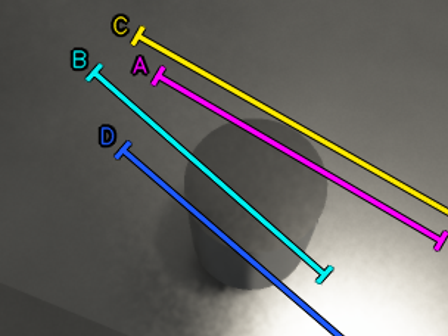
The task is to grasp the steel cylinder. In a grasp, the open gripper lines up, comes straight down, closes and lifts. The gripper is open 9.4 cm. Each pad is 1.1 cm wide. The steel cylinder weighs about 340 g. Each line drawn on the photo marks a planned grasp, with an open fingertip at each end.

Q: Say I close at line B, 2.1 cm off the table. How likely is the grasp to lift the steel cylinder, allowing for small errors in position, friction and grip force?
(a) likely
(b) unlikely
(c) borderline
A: a
